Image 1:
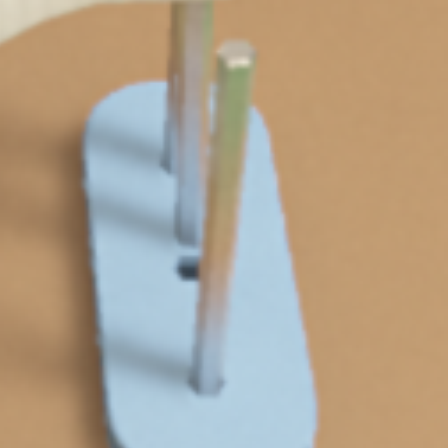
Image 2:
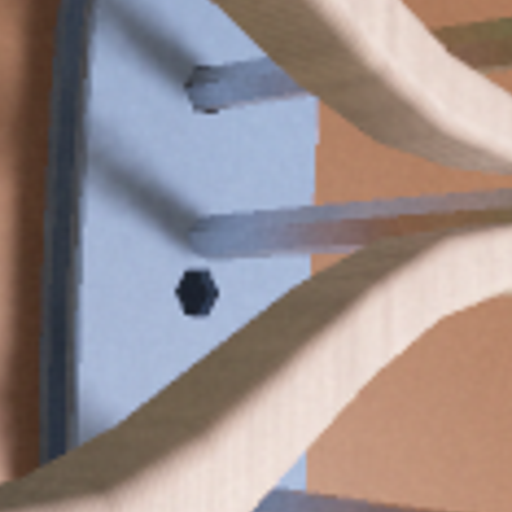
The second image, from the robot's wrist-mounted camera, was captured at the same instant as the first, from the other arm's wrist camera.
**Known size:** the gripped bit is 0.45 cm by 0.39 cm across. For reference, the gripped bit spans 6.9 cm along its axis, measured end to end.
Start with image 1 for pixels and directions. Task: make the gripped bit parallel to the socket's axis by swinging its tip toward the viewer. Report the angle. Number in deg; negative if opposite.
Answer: -1

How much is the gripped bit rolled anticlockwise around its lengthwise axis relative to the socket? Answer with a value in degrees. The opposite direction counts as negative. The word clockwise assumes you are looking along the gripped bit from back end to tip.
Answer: -12

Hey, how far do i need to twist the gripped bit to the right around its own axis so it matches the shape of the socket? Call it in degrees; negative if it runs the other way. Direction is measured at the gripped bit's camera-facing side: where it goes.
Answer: +12

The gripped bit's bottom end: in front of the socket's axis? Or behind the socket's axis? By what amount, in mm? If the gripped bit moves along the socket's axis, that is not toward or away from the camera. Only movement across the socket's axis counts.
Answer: Behind, 5.3 mm

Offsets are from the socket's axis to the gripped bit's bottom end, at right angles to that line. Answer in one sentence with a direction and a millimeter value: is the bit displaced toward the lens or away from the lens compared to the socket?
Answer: It is displaced 5.3 mm away from the lens.
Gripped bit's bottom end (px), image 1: [190, 238]
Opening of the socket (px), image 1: [190, 268]
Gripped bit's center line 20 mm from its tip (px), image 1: [192, 143]
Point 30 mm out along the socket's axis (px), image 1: [202, 124]
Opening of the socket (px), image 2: [197, 292]
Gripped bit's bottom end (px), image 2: [204, 238]
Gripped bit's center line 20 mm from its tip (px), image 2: [321, 229]
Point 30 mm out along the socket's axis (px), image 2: [390, 292]
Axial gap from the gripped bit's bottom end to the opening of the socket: 0.2 mm
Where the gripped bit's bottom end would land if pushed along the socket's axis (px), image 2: [202, 238]
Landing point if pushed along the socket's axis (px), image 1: [189, 239]

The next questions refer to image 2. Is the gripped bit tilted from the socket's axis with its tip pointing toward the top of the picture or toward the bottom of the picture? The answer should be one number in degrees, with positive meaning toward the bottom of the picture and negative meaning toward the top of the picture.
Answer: +1
